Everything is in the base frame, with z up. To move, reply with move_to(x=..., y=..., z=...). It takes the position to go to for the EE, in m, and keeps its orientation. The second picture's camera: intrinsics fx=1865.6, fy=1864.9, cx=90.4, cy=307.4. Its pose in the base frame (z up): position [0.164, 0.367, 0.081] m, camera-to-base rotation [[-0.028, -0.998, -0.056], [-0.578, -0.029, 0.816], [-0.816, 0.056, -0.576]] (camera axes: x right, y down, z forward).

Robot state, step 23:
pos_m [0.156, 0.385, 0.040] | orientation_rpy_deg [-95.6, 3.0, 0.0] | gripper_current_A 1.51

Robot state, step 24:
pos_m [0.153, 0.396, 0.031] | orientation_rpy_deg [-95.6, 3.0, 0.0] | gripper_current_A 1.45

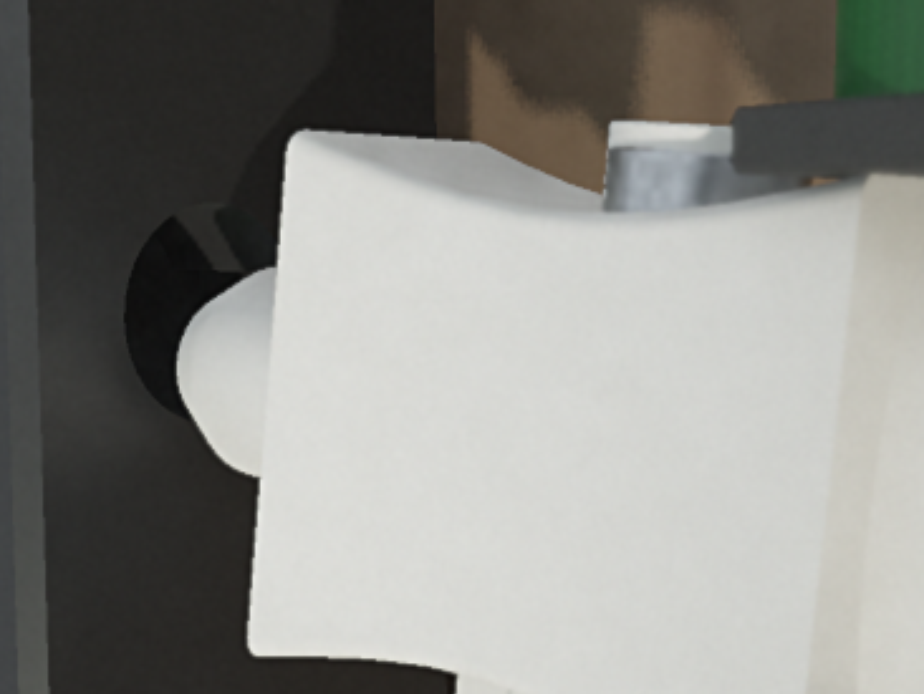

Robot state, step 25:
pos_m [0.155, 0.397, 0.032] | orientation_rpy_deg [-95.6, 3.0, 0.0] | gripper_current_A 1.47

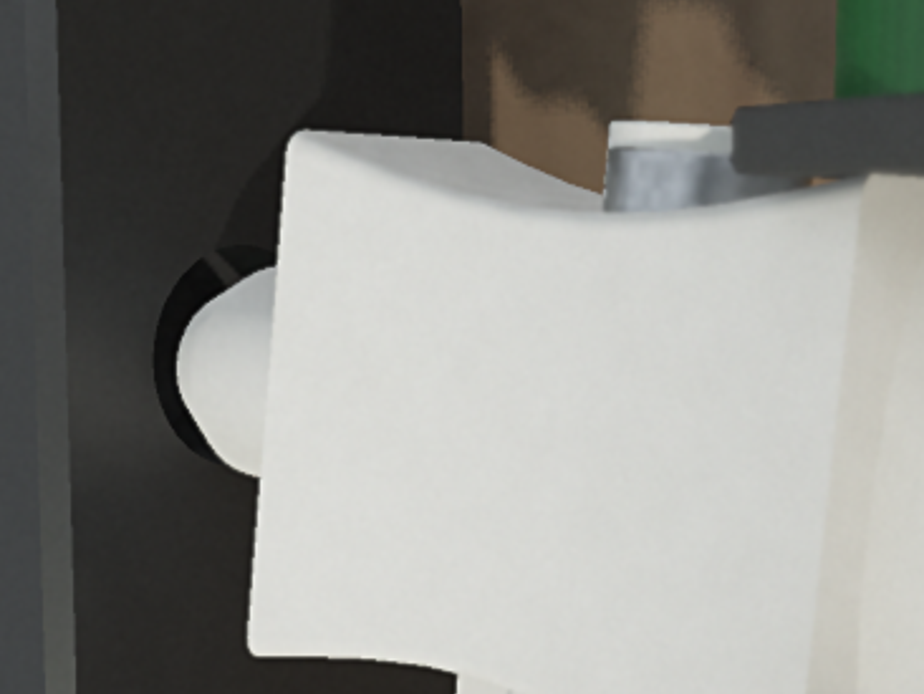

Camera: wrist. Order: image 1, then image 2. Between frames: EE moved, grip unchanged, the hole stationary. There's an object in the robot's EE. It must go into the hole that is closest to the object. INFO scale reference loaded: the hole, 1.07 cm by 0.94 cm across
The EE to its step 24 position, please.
move_to(x=0.153, y=0.396, z=0.031)
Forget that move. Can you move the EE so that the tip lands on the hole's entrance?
move_to(x=0.155, y=0.398, z=0.031)
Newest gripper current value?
1.47 A
